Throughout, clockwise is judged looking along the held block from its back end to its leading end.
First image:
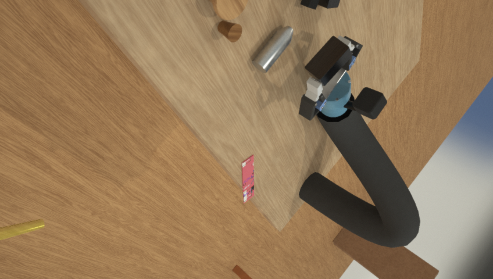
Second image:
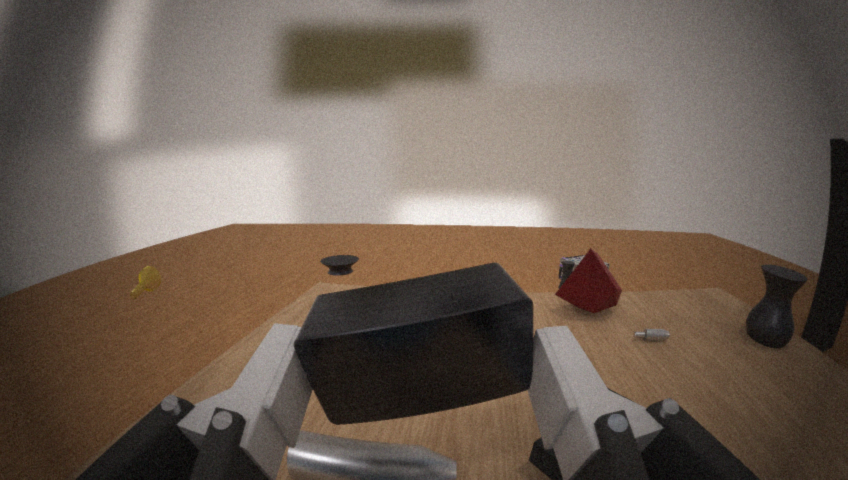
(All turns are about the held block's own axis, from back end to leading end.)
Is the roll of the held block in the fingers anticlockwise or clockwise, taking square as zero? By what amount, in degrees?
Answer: anticlockwise, 10°
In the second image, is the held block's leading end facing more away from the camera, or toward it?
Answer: away
